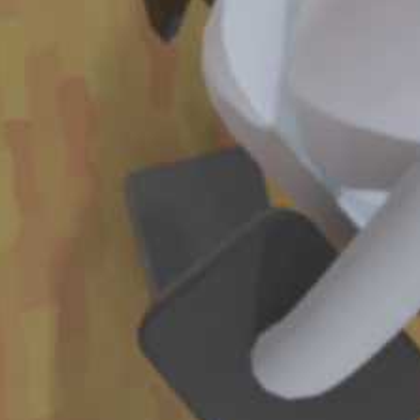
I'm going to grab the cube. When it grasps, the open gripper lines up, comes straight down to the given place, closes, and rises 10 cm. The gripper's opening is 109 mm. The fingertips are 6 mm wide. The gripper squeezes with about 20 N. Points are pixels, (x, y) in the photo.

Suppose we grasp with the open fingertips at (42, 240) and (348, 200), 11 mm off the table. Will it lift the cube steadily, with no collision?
Yes
